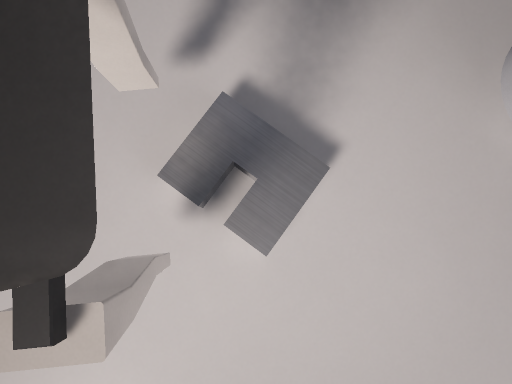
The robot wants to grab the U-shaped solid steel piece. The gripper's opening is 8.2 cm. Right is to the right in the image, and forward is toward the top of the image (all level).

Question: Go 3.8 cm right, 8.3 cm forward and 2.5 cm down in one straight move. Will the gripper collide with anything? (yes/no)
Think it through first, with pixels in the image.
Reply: Path of the gripper's tip: (143, 169) to (226, 40)
Height above the table: 2.7 cm to 0.3 cm
After 4.8 cm, a finger hits the U-shaped solid steel piece at (176, 184).
Answer: yes
